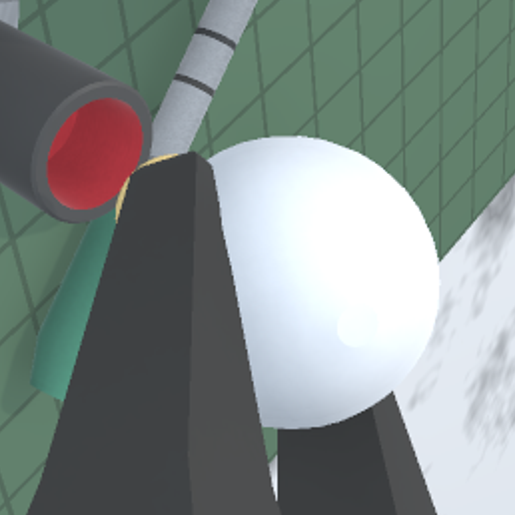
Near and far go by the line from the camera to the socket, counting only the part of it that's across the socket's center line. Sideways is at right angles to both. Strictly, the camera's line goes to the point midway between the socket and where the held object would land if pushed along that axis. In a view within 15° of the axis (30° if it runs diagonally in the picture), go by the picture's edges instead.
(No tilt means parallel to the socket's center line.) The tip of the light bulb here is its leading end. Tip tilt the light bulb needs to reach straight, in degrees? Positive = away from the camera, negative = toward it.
-23°

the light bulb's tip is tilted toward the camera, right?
no

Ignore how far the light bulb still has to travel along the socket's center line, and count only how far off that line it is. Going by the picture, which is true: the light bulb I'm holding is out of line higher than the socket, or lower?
lower
